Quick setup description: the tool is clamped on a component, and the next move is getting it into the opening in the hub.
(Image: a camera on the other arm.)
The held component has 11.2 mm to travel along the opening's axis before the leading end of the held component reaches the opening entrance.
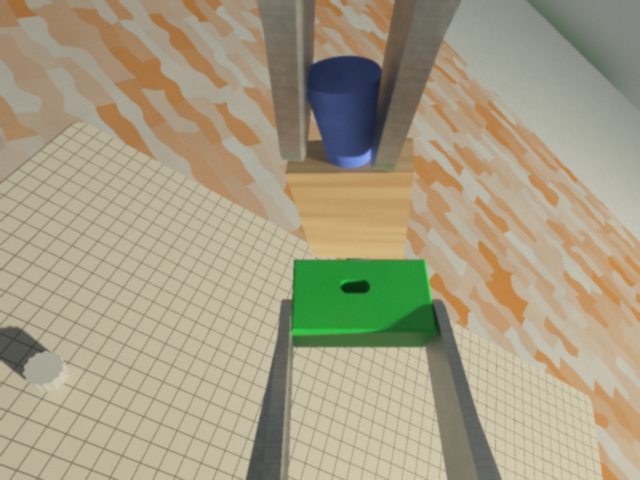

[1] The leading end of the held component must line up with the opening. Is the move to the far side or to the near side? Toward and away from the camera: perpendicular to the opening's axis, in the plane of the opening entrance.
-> Near side
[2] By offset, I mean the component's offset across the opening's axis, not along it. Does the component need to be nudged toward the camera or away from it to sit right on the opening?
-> Toward it
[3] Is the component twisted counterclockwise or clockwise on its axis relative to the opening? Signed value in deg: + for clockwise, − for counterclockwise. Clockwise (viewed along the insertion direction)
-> 6
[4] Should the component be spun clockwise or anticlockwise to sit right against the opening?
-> anticlockwise
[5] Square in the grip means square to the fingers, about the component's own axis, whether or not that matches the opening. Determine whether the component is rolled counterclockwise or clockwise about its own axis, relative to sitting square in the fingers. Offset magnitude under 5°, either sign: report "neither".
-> neither
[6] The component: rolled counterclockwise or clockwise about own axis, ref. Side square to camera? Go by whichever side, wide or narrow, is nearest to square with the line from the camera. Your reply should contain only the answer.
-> Clockwise
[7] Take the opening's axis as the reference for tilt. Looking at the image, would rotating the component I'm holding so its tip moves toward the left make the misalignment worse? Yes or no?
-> No
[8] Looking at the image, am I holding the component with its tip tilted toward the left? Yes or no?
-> No
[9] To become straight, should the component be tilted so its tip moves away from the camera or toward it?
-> It should be tilted so its tip moves toward the camera.
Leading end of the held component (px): (359, 254)
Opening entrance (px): (355, 286)
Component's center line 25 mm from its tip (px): (353, 201)
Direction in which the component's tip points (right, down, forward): [0.14, 0.50, 0.86]
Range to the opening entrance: 11.2 cm
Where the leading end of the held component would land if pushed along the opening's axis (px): (355, 272)
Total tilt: 8°
